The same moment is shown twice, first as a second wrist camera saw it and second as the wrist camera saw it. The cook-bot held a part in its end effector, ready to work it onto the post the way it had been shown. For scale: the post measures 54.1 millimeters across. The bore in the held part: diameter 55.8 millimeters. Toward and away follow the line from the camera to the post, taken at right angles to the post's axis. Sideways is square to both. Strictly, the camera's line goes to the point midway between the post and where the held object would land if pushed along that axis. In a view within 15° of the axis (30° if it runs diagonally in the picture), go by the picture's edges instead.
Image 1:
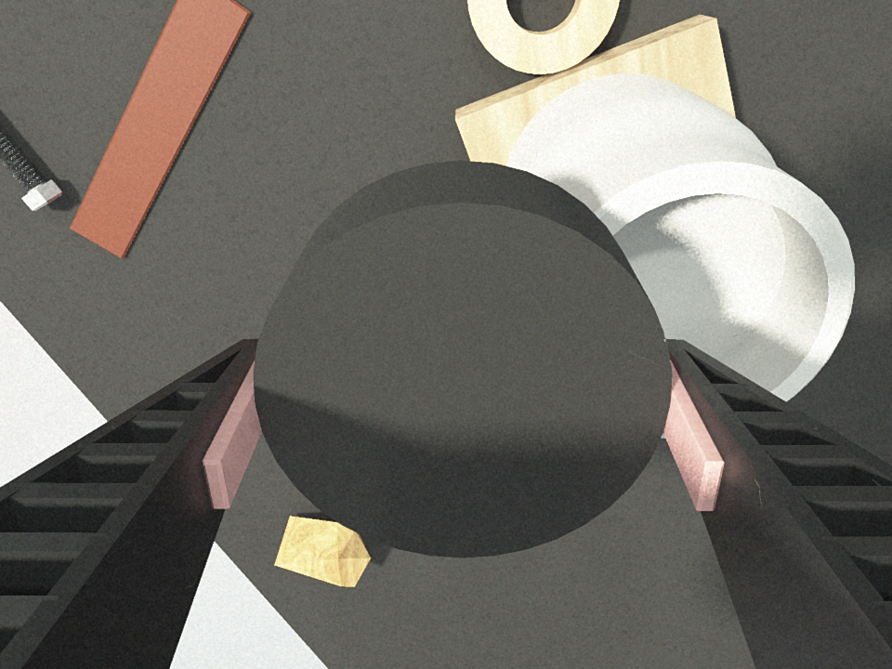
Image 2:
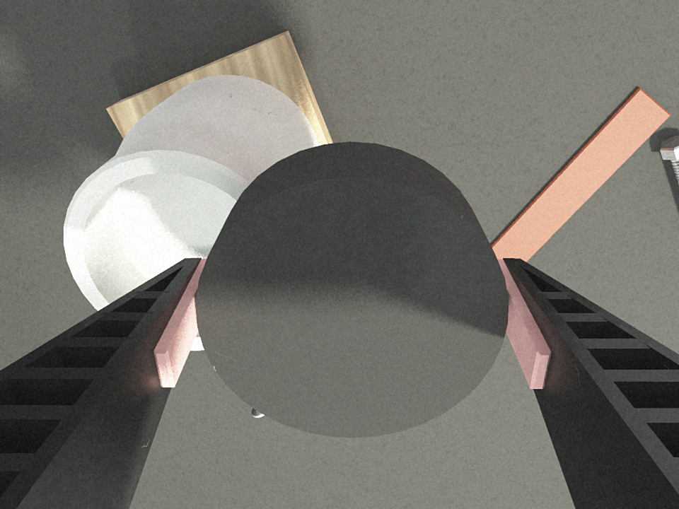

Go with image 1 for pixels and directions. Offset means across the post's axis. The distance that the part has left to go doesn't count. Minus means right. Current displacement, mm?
39.1 mm

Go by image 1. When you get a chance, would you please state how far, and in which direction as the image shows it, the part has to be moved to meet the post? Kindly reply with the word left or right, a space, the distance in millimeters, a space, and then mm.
right 39.1 mm
